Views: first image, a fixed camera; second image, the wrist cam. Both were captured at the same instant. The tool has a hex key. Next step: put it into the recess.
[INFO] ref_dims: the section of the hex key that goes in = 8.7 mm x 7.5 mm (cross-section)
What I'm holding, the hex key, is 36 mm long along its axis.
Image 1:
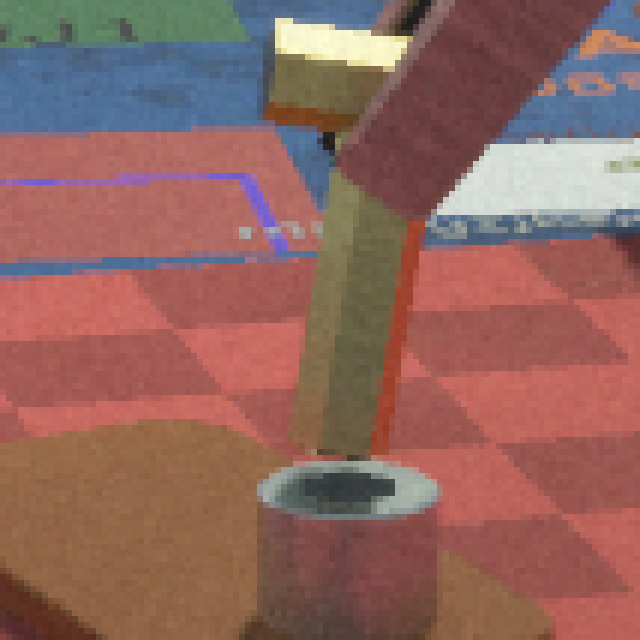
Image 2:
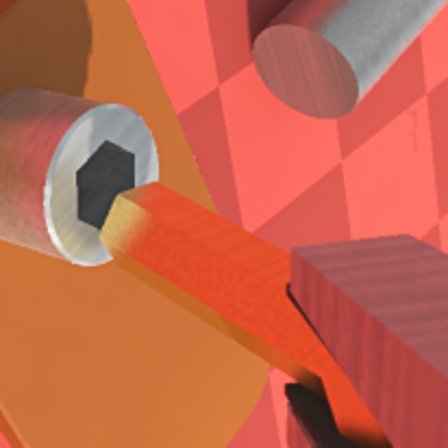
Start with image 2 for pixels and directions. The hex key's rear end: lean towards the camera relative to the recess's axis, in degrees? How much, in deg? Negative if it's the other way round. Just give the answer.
+5

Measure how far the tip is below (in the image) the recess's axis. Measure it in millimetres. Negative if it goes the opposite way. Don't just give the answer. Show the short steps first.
Tip at (132, 221), recess at (106, 186)
Gap along the axis ≈ 2.1 mm
Pushed straight in, it lands at (115, 216)
Its miss has a component of 26.7 px toward the bottom of the picture
Scale that way ≈ 10.59 px/mm
Offset = 26.7 / 10.59 = 2.5 mm
Answer: +2.5

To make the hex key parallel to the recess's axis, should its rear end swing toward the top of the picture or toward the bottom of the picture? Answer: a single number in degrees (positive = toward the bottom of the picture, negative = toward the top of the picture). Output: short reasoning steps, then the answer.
Tip at (132, 221)
20 mm back along its center line: (292, 316)
If it were straight, that would be at (321, 273)
The difference has a component of 48.6 px toward the bottom of the picture
At about 12.32 px/mm, that's 48.6 / 12.32 = 3.9 mm
Its rear end leans asin(3.9 / 20) = 11° that way, so its tip points toward the top of the picture
Answer: -11

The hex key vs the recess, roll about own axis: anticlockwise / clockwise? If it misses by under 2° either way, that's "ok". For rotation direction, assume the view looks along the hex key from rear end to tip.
Clockwise

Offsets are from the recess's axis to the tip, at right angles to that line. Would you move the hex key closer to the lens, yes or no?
Yes
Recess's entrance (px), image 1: (349, 486)
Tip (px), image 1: (336, 451)
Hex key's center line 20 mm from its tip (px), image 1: (373, 222)
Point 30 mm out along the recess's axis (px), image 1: (352, 147)
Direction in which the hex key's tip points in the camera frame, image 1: [-0.16, 0.97, 0.19]
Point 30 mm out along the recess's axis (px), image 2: (406, 262)
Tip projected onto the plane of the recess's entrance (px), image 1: (335, 474)

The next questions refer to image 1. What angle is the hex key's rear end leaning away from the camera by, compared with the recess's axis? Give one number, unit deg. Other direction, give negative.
+9

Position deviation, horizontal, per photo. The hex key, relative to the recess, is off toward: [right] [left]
Left

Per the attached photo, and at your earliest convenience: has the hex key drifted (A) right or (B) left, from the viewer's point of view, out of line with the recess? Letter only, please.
B
